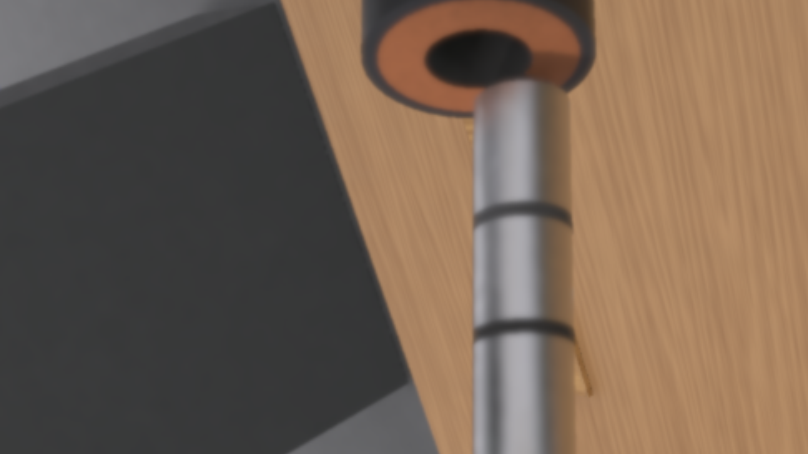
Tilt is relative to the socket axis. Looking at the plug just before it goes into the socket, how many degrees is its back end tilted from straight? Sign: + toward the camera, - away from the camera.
-3°
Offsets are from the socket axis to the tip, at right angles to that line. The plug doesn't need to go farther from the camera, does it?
No, it doesn't.
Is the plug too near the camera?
No
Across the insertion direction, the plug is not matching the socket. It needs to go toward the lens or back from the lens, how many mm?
Toward the lens, 2 mm.
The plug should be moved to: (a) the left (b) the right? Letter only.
a
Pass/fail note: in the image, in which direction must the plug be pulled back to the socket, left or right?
Left
